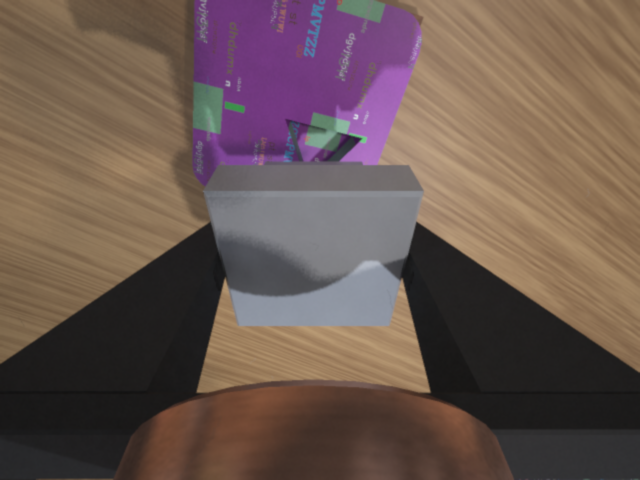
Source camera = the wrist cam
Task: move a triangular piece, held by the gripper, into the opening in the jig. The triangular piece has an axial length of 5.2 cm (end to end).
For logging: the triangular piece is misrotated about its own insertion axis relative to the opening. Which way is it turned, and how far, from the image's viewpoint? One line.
counterclockwise 14 degrees
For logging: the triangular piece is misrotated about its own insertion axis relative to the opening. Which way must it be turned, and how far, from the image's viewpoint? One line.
clockwise 14 degrees
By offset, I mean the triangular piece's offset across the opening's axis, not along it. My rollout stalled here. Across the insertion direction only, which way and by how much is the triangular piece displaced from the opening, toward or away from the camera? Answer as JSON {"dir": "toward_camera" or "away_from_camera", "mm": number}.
{"dir": "away_from_camera", "mm": 3.7}
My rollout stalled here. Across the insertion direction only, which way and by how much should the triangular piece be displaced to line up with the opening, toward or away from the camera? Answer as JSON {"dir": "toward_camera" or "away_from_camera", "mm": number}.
{"dir": "toward_camera", "mm": 3.7}
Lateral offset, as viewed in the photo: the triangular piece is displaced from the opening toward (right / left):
Left
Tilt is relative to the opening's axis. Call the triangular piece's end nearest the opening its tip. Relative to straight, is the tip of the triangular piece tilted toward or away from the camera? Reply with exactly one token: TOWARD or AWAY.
TOWARD
